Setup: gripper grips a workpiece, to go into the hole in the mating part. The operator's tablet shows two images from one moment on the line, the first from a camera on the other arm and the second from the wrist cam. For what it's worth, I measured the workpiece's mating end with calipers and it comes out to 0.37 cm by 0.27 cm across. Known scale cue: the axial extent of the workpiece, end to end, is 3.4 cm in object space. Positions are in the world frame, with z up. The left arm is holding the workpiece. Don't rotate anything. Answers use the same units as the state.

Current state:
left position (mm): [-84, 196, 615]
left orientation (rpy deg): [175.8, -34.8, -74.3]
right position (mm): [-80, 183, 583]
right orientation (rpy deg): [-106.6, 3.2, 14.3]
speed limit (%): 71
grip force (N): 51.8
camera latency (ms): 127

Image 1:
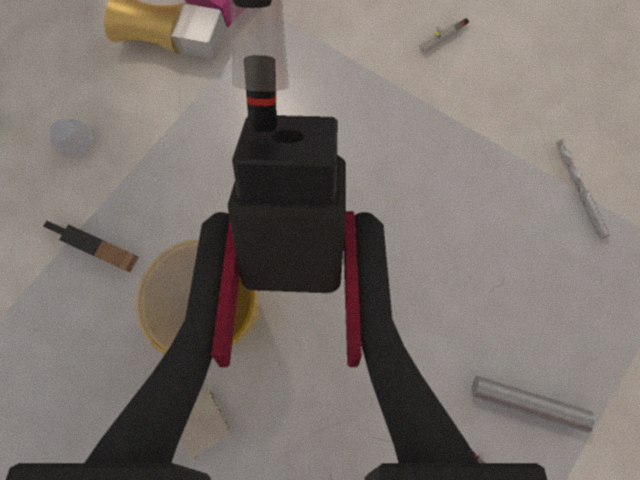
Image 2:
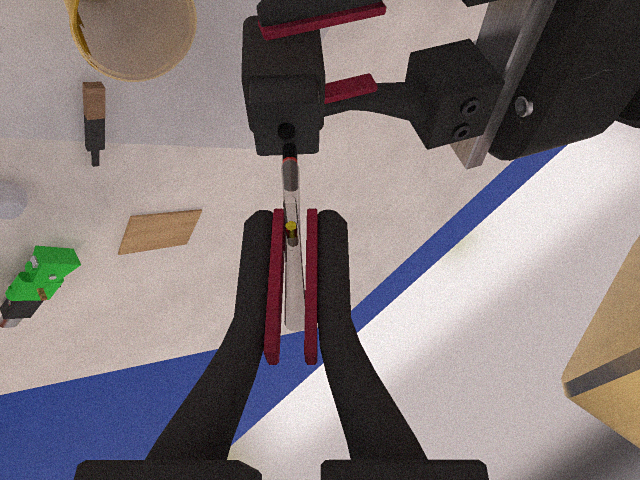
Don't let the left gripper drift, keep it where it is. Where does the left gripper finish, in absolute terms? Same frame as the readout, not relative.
[-84, 196, 615]
